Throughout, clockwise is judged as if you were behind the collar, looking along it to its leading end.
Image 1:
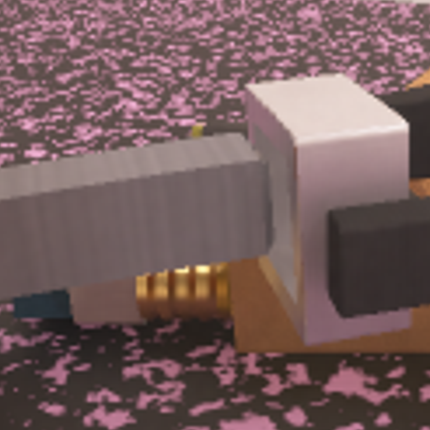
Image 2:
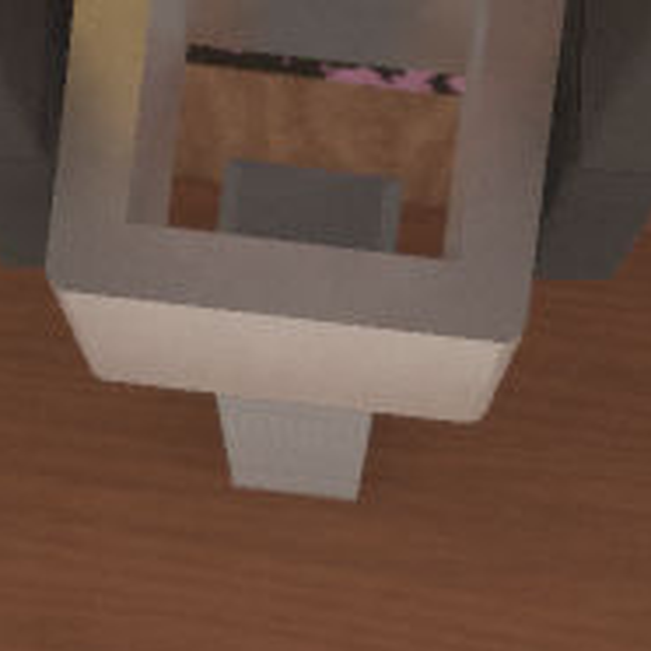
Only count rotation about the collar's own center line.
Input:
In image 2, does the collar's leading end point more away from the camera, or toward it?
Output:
away

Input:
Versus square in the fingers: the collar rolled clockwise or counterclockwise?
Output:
clockwise
